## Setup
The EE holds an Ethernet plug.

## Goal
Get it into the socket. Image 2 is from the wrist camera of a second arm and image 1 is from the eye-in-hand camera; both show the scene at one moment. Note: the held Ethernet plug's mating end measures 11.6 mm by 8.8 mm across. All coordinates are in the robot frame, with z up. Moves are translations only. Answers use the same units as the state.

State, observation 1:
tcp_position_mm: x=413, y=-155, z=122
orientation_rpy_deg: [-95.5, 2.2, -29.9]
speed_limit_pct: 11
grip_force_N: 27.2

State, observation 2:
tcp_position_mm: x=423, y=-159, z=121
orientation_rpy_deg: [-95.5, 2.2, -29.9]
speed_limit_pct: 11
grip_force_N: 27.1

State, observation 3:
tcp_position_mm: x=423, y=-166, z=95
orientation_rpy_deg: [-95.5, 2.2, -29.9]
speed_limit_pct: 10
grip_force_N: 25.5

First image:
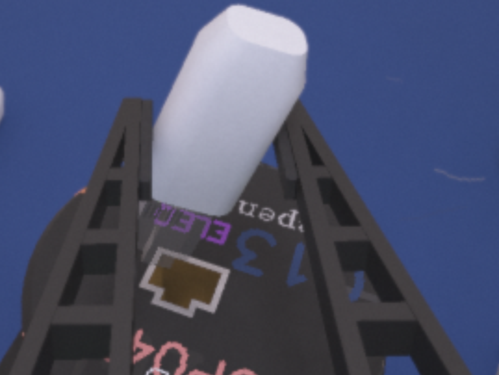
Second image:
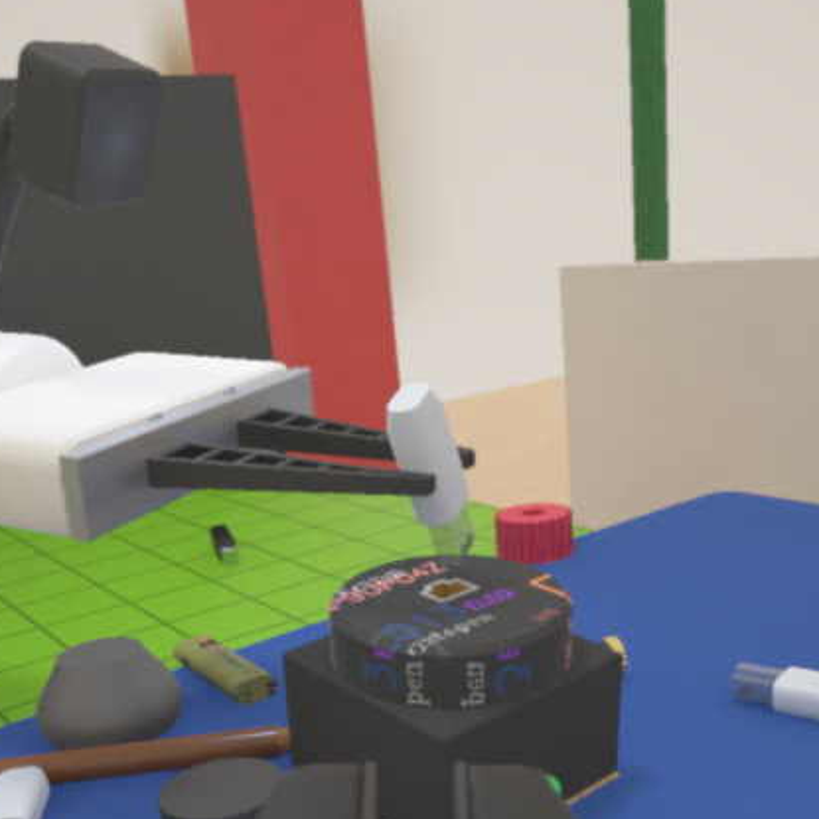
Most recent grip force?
25.5 N
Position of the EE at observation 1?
x=413, y=-155, z=122
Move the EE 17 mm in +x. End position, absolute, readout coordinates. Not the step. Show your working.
Now at x=423, y=-166, z=95
Move by x=17, y=0, z=0
x: 423 + 17 = 440
y: -166 + 0 = -166
z: 95 + 0 = 95
Answer: x=440, y=-166, z=95
